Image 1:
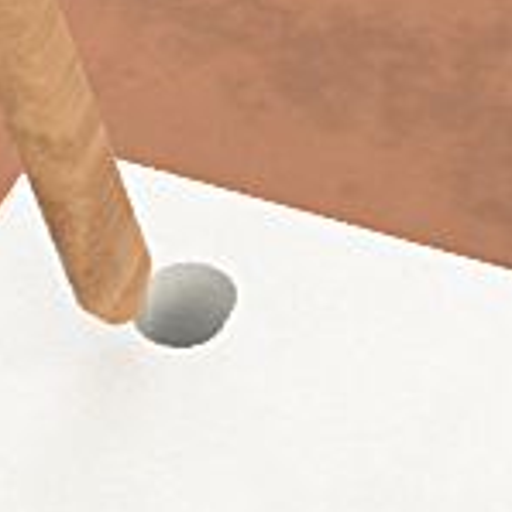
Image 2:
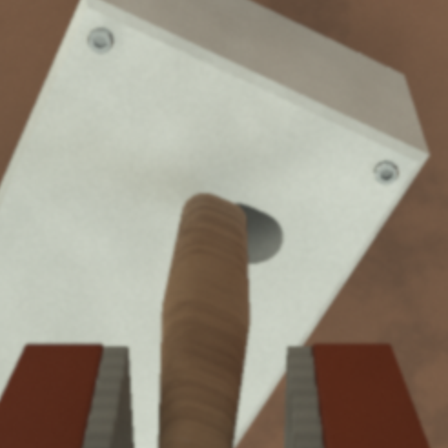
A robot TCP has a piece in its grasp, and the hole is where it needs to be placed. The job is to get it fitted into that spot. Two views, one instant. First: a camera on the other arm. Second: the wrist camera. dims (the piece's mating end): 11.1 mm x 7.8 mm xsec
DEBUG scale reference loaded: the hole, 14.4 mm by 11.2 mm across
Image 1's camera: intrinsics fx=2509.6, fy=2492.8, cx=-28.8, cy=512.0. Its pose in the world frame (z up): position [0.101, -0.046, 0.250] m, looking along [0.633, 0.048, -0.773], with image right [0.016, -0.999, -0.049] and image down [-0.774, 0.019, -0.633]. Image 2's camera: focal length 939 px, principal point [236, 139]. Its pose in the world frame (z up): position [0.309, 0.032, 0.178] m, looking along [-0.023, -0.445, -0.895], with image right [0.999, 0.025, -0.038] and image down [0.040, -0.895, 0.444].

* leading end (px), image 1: [123, 304]
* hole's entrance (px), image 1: [184, 304]
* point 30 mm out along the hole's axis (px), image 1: [189, 112]
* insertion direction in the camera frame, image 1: [0.05, 0.63, 0.77]
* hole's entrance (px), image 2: [243, 233]
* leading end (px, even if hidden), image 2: [214, 212]
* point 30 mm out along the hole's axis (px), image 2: [237, 341]
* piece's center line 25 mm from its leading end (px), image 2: [210, 261]
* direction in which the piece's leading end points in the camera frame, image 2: [0.00, -0.20, 0.98]
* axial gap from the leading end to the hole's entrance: 5.4 mm
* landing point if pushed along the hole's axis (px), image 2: [216, 197]
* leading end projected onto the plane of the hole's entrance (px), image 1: [123, 336]
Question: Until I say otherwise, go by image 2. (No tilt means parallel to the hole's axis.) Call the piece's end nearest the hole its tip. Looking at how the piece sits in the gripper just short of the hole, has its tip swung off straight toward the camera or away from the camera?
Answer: Its tip has swung 15° away from the camera.
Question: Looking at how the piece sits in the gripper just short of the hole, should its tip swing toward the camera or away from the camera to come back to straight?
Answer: Its tip should swing 15° toward the camera.
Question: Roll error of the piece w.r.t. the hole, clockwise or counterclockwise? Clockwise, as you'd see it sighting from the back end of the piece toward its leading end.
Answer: counterclockwise
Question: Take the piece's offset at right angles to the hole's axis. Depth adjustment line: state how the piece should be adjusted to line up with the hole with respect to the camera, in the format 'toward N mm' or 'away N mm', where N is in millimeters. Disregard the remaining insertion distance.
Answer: away 7.0 mm
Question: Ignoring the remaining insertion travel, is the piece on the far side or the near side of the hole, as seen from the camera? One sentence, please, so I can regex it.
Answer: It is on the near side.
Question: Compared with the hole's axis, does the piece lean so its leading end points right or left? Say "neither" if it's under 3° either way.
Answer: neither
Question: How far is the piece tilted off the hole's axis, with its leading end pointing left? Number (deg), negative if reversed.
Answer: 1
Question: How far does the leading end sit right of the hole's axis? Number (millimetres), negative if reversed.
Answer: -5.3
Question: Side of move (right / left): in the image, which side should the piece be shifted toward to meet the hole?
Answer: Right
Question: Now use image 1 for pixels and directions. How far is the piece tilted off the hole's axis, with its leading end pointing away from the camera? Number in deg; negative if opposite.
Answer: -1
